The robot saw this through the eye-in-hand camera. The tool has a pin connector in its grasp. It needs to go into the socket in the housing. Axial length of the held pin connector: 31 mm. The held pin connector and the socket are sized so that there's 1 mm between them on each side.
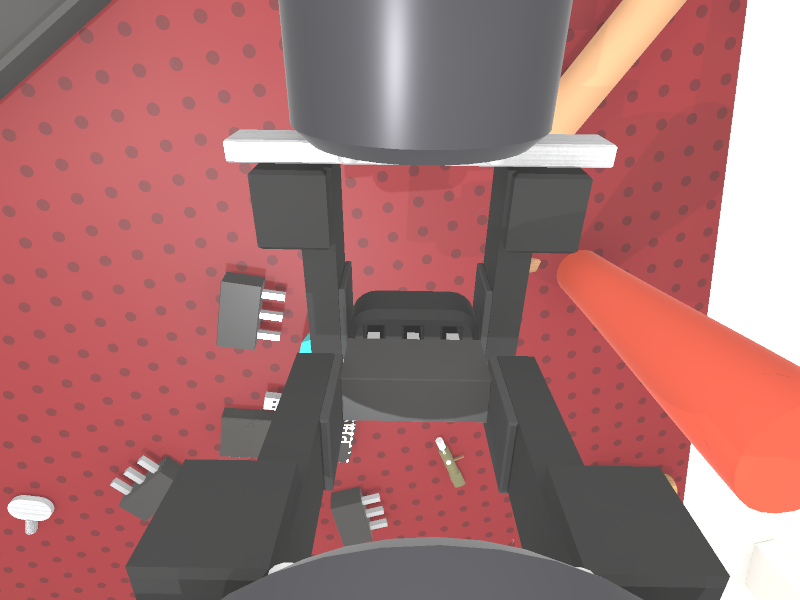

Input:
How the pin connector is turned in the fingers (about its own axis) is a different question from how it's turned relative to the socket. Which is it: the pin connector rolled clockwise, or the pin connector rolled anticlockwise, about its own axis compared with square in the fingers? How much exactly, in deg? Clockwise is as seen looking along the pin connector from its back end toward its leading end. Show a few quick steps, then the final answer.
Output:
Across its leading end, its midline runs from (368, 337) to (457, 338)
Square in the fingers, that would run from (368, 337) to (457, 338)
So it's rolled about 0°
Final answer: 0°

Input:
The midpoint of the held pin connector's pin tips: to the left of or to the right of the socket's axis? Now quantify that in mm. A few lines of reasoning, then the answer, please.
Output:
Leading end at (412, 337), socket at (412, 335)
Gap along the axis ≈ 1.7 mm
Pushed straight in, it lands at (412, 335)
Its miss has a component of 0.0 px to the right
Scale that way ≈ 3.21 px/mm
Offset = 0.0 / 3.21 = 0.0 mm
Final answer: 0.0 mm

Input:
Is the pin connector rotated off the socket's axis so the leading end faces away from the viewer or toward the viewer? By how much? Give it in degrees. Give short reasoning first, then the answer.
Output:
If it were straight, the pin connector would be seen about 30° from end-on
It's seen about 30° from end-on
Its back end leans 30 - 30 = 0°
Final answer: 0°

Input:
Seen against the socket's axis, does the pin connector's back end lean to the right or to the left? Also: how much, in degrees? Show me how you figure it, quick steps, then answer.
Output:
Leading end at (412, 337)
30 mm back along its center line: (415, 398)
If it were straight, that would be at (415, 398)
The difference has a component of 0.0 px to the left
At about 3.98 px/mm, that's 0.0 / 3.98 = 0.0 mm
Its back end leans asin(0.0 / 30) = 0° that way
Final answer: 0°

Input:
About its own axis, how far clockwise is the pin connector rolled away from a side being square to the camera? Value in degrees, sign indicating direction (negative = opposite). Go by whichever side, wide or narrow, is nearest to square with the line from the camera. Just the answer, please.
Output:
3

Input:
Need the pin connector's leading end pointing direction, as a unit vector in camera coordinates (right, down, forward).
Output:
[0.01, -0.42, 0.91]

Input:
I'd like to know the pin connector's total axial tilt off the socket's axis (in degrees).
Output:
0°
